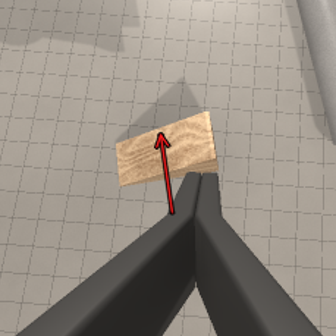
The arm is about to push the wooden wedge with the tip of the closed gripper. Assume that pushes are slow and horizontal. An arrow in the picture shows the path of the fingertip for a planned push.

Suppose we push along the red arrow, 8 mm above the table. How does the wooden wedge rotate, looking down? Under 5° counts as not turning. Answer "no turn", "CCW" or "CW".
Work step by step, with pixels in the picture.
The push goes from [172, 212] to [160, 135].
In the picture, it goes mostly up.
The center of mass is at [178, 150].
The push's line passes left of the center of mass.
Pushing up, left of the center of mass, turns it clockwise.
Answer: CW
